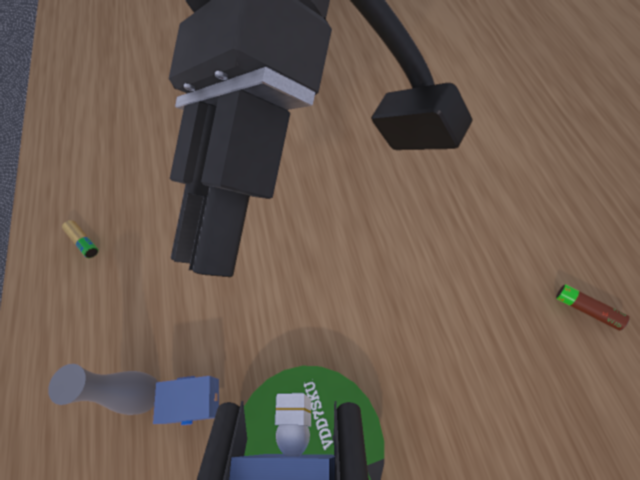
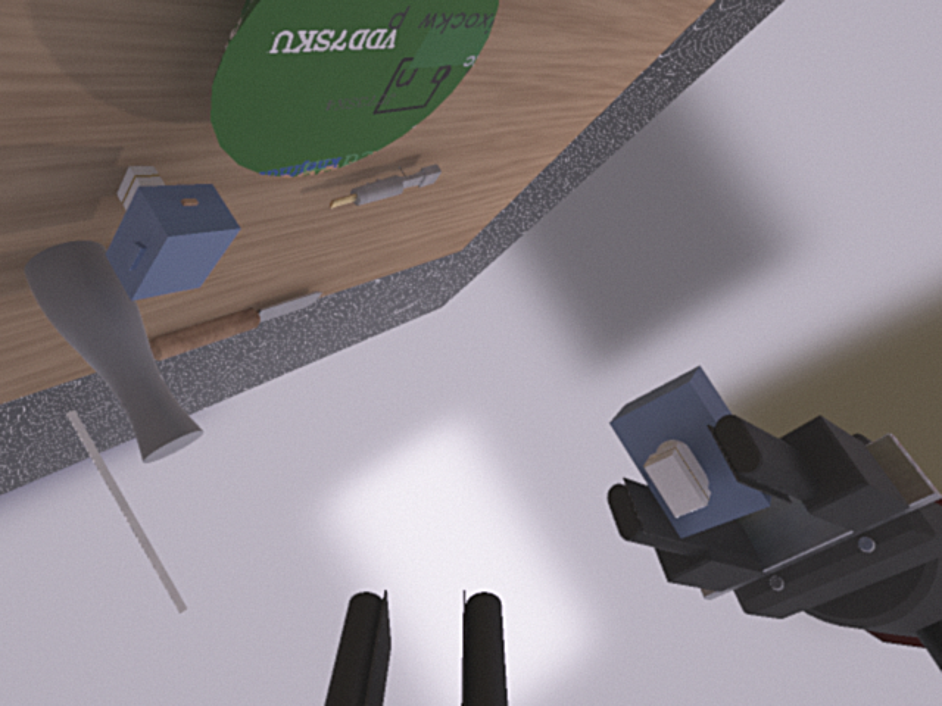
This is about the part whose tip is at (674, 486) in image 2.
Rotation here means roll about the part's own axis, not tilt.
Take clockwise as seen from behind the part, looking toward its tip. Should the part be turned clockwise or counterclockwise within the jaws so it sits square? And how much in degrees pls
Clockwise, 7.2°
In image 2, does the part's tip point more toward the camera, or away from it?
Toward
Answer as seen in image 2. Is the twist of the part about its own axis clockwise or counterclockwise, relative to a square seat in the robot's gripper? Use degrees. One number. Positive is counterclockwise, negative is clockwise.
-7.2
